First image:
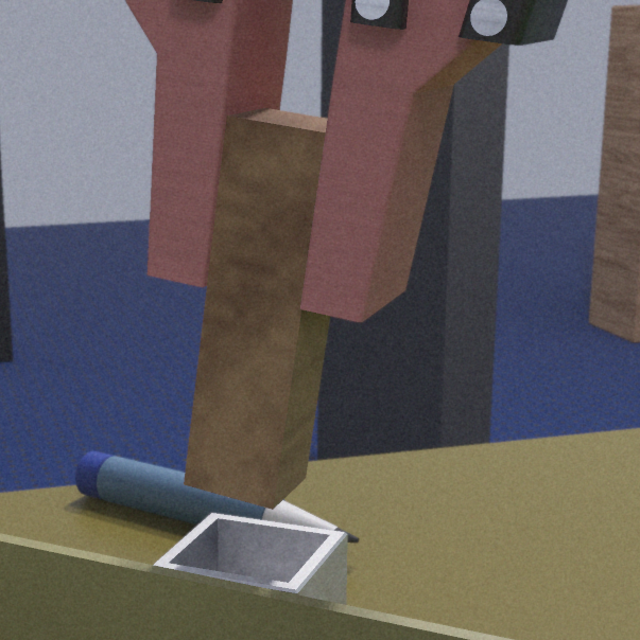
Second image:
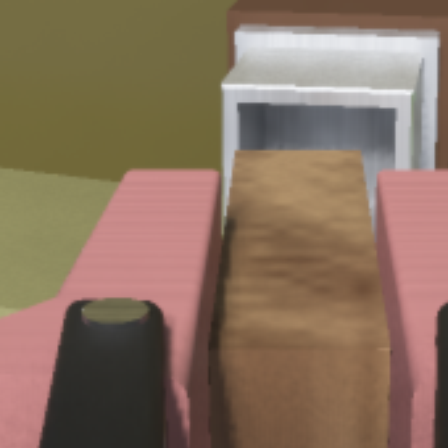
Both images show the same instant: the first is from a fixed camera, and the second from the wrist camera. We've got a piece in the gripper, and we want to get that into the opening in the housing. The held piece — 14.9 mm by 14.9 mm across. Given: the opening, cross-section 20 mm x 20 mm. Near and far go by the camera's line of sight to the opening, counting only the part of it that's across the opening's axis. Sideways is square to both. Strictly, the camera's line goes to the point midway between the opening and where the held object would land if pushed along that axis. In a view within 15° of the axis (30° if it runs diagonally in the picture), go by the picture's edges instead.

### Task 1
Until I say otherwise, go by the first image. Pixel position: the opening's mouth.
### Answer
(251, 548)
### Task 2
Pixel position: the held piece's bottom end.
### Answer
(245, 481)
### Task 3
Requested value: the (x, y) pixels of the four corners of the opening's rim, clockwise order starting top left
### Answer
(167, 563), (217, 518), (330, 534), (288, 582)
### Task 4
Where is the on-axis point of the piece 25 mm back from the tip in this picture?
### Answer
(266, 330)
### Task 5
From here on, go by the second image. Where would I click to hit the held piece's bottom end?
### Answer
(297, 209)
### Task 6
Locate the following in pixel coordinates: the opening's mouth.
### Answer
(316, 181)
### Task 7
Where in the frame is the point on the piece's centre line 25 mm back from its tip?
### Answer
(298, 288)
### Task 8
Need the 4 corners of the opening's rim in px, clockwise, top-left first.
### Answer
(237, 102), (396, 108), (392, 258), (239, 250)
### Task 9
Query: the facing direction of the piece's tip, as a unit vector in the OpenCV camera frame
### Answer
[0.00, -0.32, 0.95]
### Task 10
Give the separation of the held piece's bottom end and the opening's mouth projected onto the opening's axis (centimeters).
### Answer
1.13
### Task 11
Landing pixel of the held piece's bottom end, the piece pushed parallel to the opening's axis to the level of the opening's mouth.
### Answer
(309, 180)
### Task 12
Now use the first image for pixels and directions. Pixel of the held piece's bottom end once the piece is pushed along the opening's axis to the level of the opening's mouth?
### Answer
(246, 547)
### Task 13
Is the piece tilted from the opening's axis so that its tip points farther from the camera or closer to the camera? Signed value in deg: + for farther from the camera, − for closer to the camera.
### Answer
3
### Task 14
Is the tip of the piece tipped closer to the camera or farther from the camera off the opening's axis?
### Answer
farther
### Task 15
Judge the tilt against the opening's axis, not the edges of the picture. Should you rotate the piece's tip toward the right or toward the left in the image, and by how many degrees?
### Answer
Toward the right, 7°
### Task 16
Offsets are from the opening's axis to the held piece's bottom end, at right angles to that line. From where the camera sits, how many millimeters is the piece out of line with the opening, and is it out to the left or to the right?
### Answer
0.8 mm, to the left
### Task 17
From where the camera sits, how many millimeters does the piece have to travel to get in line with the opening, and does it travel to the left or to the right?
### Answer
0.8 mm, to the right
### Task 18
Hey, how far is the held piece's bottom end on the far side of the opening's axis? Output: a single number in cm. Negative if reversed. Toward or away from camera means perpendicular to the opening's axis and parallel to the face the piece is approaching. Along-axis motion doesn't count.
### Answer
0.03
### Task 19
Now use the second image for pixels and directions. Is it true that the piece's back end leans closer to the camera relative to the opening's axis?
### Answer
yes
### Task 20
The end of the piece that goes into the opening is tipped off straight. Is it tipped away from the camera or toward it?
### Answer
away
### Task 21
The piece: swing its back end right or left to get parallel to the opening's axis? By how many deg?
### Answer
7 degrees left
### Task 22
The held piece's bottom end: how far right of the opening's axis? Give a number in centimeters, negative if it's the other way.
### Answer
-0.08
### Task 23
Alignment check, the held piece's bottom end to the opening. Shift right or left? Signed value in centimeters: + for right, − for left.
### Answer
0.08
